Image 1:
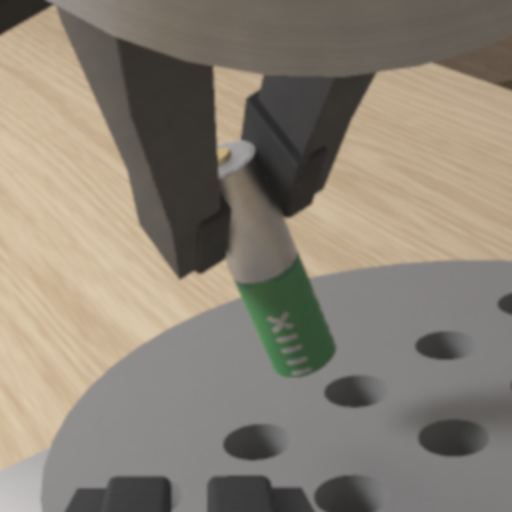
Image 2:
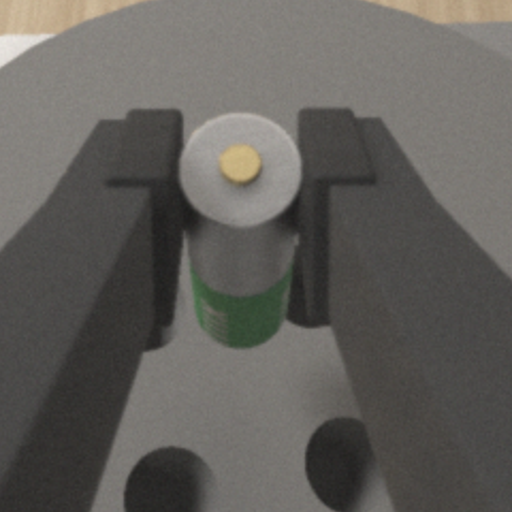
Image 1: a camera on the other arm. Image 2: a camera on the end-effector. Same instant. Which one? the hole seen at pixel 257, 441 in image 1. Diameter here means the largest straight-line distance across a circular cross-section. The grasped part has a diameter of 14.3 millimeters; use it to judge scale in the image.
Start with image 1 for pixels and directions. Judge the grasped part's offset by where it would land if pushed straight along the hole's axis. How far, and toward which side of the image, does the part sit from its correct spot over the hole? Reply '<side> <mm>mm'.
right 12.0mm
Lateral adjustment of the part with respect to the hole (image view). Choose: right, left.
Left
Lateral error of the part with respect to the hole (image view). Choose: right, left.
Right
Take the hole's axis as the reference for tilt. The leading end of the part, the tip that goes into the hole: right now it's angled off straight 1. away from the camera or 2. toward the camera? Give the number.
1
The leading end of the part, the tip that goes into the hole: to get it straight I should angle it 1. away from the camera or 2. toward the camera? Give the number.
2
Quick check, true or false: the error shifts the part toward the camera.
False
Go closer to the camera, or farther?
Closer.
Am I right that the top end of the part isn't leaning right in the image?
Yes
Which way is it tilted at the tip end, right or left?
right
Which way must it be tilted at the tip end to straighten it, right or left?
left
